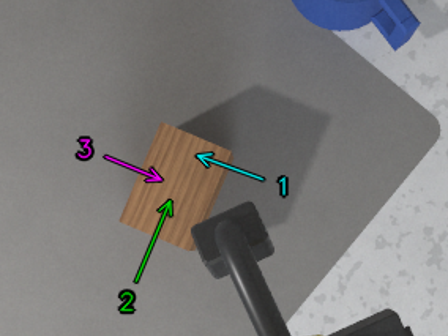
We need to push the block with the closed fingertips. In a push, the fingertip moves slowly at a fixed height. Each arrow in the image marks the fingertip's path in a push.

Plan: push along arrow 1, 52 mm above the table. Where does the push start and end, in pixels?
From (263, 179) to (198, 155)

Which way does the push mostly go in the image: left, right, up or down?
left

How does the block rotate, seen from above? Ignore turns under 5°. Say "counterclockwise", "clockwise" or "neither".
counterclockwise
